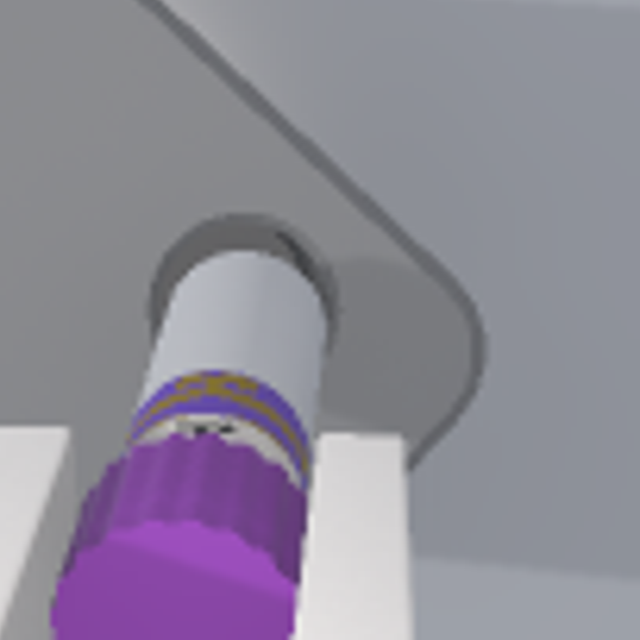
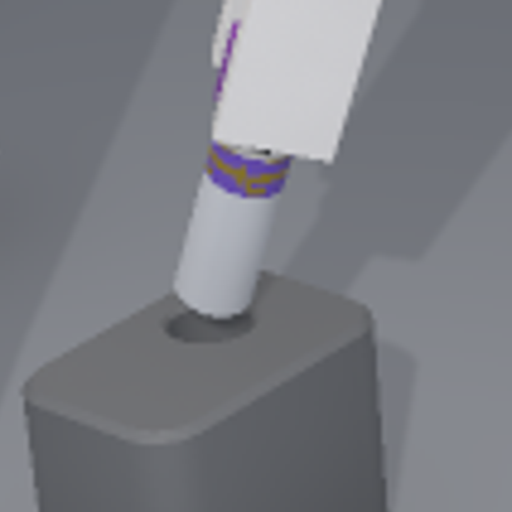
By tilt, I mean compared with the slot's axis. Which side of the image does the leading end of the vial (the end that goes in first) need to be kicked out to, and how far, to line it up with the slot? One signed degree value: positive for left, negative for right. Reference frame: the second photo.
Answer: -17°
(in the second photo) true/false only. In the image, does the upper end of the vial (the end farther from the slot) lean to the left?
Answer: false
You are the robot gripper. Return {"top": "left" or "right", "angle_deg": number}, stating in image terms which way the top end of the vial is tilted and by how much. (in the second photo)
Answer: {"top": "right", "angle_deg": 17}
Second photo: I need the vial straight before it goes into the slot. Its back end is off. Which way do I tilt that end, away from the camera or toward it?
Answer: Away from the camera.
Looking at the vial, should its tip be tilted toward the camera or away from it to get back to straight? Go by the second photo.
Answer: toward
